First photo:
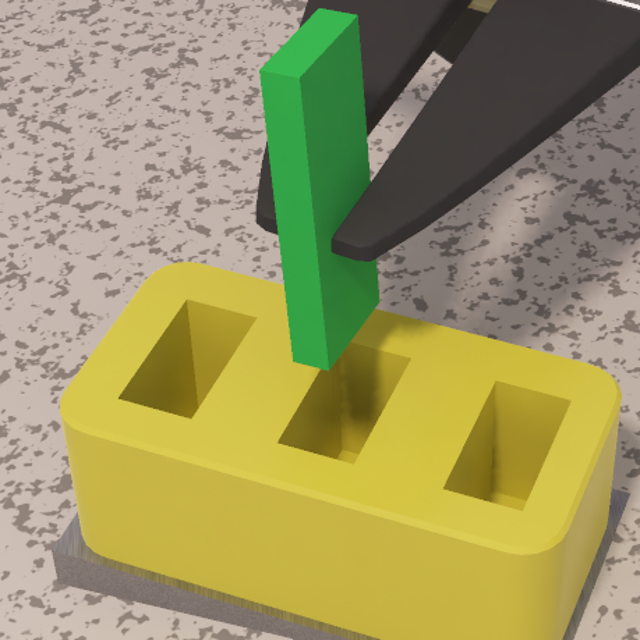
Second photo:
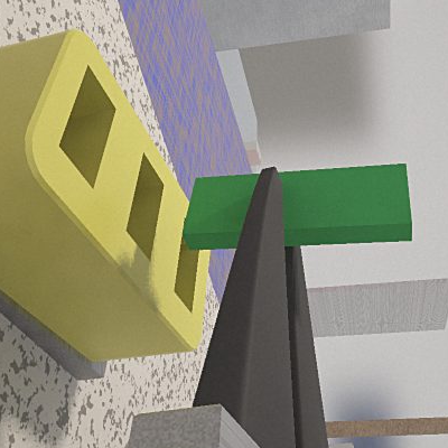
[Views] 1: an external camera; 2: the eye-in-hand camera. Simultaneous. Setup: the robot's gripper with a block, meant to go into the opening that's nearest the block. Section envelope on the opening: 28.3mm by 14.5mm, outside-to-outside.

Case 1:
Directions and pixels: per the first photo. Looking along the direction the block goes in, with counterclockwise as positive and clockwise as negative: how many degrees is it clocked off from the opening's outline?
-3°
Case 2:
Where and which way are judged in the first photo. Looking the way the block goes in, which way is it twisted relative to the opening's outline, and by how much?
Clockwise, 3°
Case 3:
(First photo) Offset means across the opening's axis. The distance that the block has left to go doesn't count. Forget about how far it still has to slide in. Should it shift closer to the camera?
Yes
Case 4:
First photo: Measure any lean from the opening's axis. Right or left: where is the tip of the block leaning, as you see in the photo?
right
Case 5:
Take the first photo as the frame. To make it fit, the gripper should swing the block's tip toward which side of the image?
Left
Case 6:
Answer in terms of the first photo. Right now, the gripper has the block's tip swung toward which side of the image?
Right
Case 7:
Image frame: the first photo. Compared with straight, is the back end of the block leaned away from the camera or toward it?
Away from the camera
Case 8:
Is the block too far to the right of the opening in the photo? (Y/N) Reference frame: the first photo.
N
